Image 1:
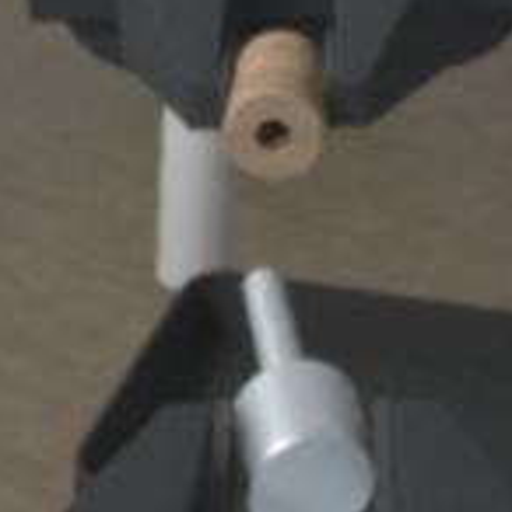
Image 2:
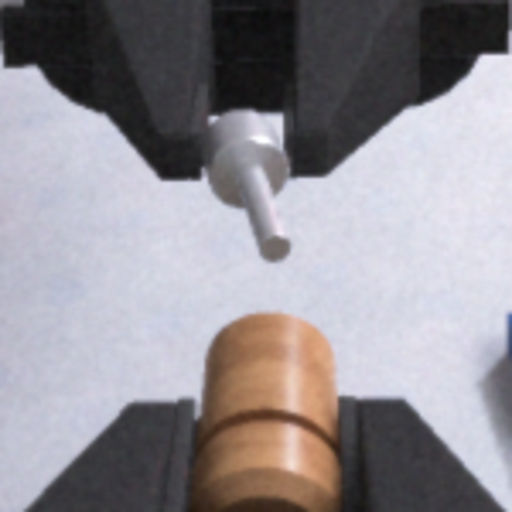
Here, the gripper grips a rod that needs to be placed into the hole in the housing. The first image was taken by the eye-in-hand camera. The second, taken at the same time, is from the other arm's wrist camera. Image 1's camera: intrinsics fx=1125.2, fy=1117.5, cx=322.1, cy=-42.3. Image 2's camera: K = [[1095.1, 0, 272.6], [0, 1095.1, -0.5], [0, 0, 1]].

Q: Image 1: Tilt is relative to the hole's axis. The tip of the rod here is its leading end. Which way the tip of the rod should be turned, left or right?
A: It should be turned to the right.
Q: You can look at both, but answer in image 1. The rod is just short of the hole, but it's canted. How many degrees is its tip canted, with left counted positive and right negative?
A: +12°
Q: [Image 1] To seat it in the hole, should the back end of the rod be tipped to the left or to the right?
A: left
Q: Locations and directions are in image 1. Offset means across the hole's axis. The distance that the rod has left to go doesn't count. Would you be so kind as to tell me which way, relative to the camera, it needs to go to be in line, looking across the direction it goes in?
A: Toward the camera
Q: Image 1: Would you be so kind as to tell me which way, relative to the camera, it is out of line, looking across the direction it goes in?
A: Away from the camera
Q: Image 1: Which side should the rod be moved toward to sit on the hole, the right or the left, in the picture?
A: left
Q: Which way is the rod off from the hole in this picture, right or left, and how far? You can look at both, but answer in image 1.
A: Right, 1 mm
